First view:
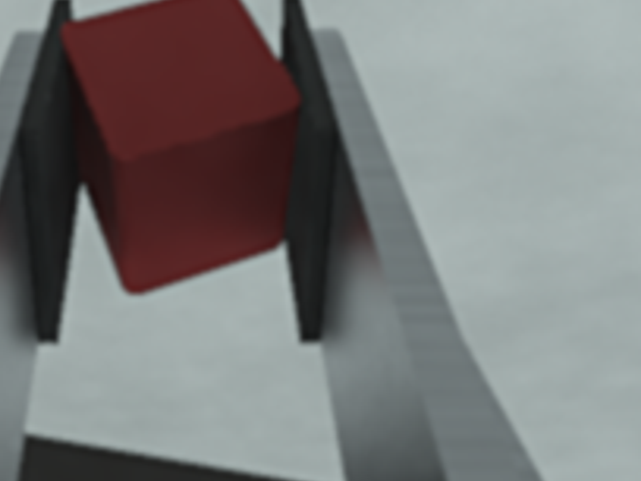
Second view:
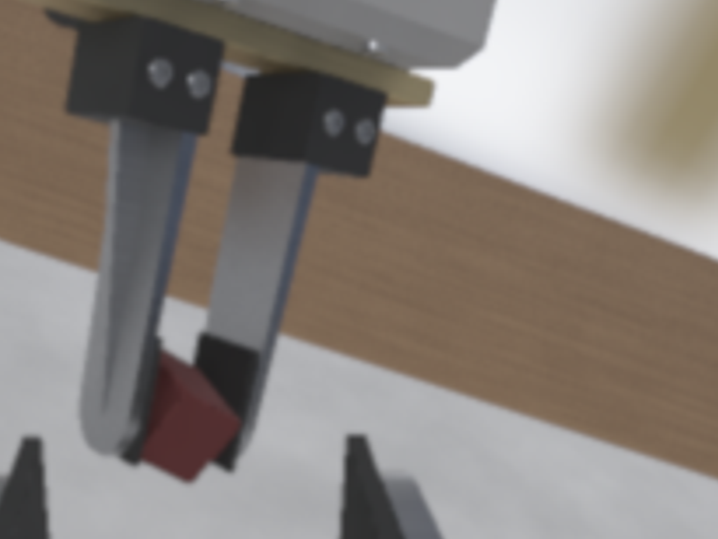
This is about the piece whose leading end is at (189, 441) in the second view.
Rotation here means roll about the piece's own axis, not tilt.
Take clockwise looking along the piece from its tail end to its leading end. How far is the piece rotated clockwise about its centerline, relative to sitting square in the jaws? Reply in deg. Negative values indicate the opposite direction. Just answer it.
-20
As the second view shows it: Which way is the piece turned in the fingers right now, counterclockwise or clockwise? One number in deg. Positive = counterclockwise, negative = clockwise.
-20
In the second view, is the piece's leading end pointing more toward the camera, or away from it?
toward
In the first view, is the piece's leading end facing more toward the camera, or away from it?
away
